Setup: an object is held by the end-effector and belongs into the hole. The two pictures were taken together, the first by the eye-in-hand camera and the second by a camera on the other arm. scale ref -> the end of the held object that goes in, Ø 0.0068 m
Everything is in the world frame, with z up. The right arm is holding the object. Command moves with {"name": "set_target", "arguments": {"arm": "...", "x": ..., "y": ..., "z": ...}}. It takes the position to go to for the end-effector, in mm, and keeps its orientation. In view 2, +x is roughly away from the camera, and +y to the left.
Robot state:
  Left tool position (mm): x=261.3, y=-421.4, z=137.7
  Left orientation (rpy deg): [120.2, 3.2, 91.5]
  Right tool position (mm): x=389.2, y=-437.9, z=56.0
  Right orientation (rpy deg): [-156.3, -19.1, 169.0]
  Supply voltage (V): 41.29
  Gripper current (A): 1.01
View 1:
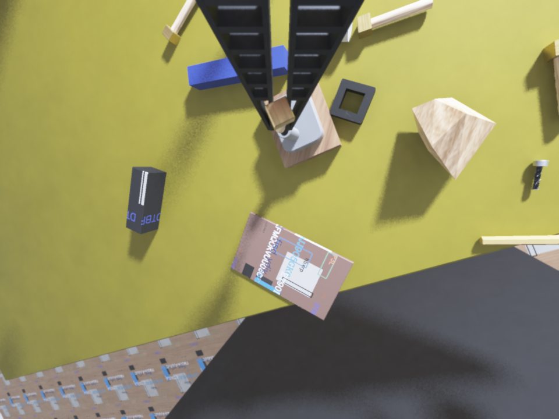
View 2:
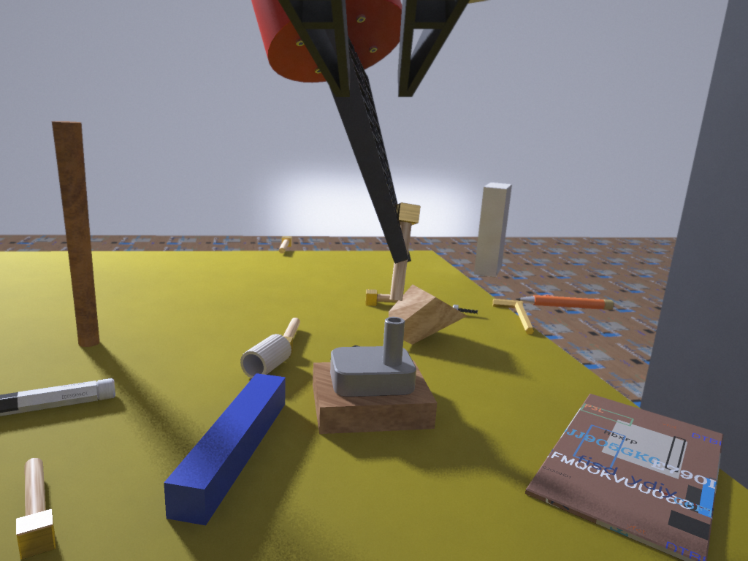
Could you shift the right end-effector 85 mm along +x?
{"name": "set_target", "arguments": {"arm": "right", "x": 474.2, "y": -437.9, "z": 56.0}}
